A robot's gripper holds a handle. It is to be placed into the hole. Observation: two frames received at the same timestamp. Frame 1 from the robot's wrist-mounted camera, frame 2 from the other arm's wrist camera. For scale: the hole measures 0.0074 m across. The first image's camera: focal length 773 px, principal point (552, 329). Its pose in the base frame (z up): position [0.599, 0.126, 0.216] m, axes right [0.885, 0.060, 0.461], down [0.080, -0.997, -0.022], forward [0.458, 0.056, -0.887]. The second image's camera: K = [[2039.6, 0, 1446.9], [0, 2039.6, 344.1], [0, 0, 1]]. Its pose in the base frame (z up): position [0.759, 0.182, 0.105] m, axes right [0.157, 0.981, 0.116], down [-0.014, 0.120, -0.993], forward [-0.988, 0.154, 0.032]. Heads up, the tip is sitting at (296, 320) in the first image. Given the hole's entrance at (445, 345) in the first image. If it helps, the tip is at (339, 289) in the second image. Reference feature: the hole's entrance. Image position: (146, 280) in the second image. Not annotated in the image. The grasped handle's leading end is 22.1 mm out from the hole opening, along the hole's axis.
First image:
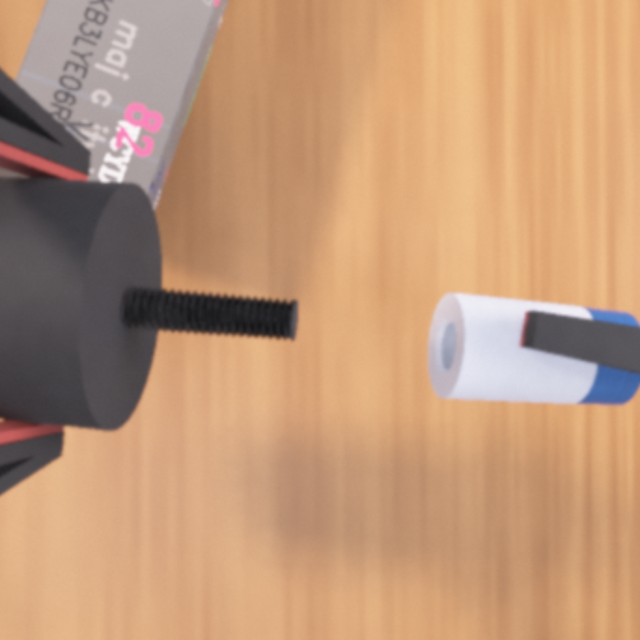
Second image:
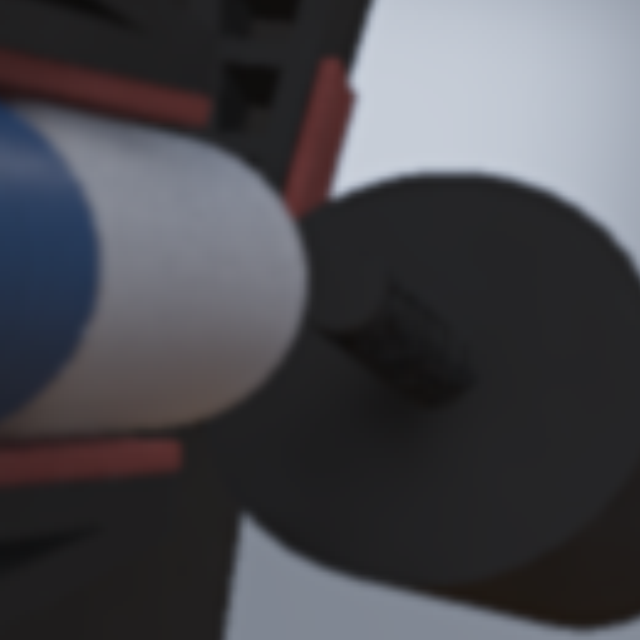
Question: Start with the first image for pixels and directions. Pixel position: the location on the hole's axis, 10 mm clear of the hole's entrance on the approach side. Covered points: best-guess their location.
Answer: (380, 340)
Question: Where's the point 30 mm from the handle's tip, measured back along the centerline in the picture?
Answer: (54, 301)
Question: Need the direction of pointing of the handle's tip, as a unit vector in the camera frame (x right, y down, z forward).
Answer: [0.97, 0.08, 0.22]
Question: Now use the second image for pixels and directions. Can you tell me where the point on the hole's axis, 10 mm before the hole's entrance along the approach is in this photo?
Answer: (226, 286)
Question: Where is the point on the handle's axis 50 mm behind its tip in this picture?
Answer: (533, 454)
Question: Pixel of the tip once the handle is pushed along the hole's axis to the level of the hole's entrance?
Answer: (185, 276)
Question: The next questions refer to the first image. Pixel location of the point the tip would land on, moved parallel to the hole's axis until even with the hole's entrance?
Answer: (447, 333)
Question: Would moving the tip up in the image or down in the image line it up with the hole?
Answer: down
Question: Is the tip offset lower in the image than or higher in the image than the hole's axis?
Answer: higher
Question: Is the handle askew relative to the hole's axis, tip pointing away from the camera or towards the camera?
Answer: towards
